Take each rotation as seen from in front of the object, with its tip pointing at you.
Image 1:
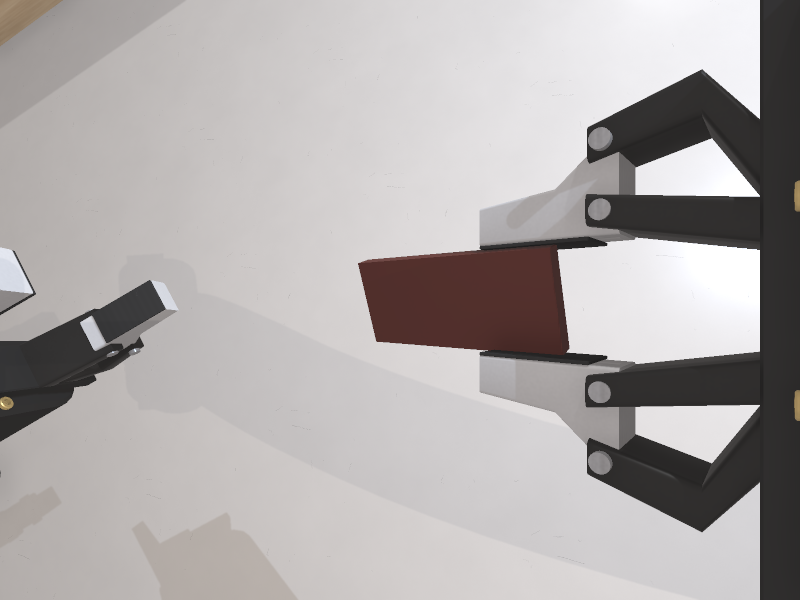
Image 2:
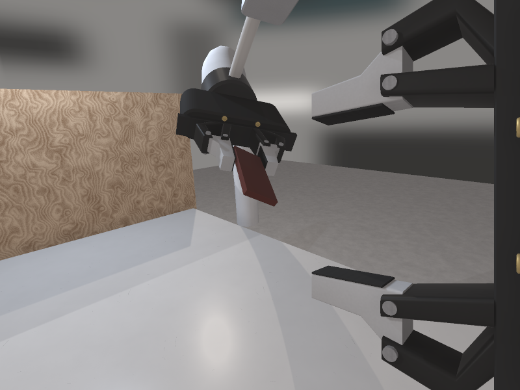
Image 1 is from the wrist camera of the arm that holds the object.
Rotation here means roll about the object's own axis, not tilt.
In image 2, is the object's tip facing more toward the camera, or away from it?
Toward
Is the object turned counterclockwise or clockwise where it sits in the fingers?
Clockwise
